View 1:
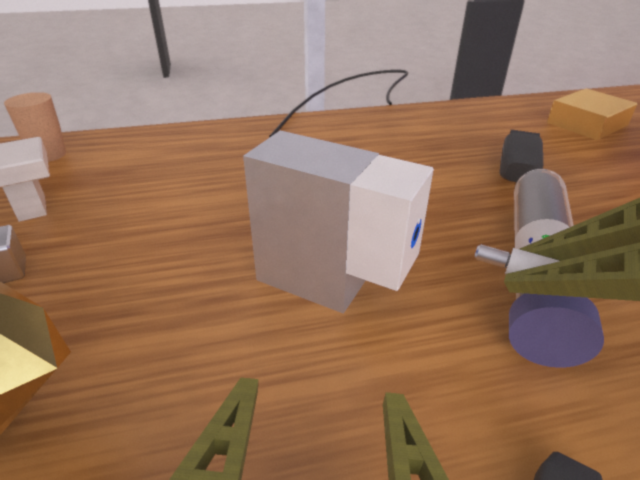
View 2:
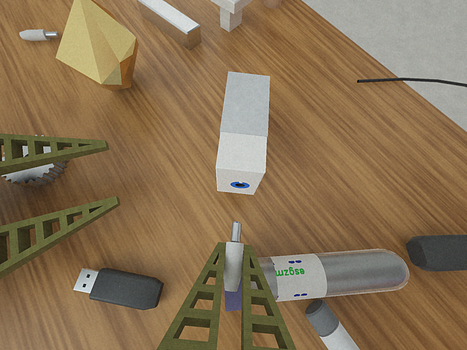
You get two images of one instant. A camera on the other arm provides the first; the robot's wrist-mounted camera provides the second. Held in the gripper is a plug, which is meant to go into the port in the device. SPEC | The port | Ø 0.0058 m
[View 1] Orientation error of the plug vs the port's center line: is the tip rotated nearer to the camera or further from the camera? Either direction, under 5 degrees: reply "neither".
neither

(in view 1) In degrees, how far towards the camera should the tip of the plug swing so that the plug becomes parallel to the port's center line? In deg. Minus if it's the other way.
0

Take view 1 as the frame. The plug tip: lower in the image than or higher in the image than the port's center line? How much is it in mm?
0 mm

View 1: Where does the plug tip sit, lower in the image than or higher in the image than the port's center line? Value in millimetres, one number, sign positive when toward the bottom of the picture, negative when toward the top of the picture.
0
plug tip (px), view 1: (476, 251)
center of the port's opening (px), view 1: (416, 233)
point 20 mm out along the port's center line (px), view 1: (471, 249)
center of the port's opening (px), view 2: (239, 185)
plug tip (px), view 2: (236, 222)
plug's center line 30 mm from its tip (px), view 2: (231, 283)
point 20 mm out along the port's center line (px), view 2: (237, 219)
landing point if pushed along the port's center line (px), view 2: (240, 185)
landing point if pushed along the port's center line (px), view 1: (416, 233)

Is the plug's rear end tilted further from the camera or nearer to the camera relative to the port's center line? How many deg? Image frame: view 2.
0 degrees
